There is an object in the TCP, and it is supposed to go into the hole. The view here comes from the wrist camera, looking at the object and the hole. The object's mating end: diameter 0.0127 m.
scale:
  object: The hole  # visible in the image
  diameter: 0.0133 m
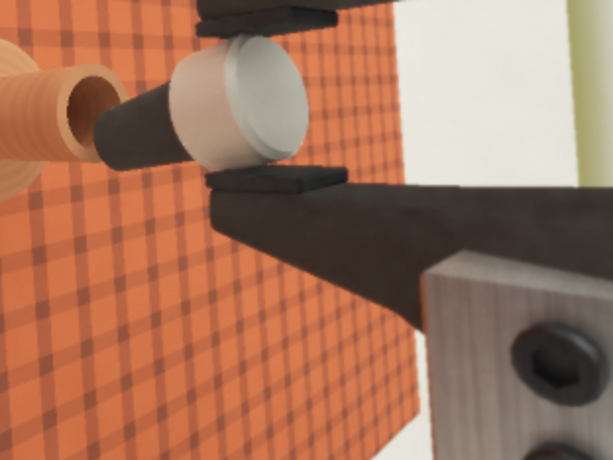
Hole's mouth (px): (95, 113)
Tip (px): (117, 139)
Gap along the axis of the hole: 5 mm
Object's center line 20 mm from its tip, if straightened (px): (214, 139)
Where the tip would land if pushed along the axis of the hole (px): (97, 140)
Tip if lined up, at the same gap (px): (115, 111)
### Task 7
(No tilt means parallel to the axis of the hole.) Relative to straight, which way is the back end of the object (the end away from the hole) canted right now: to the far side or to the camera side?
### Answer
Camera side
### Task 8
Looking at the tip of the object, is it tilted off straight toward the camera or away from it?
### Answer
Away
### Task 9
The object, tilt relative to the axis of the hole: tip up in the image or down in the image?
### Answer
Down
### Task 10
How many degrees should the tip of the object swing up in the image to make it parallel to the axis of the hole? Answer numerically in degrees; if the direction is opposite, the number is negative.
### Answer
11.2
